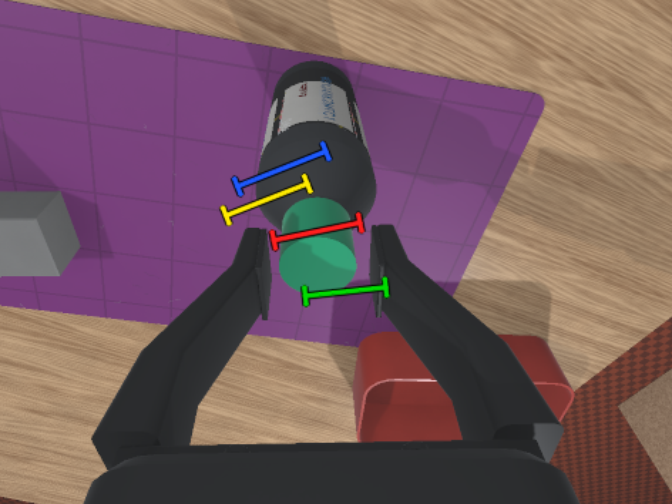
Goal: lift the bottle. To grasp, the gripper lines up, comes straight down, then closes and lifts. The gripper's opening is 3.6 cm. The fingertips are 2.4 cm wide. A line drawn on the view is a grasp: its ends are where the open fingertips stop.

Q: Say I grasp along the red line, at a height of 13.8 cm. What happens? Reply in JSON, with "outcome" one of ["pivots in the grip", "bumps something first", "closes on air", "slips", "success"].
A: {"outcome": "success"}
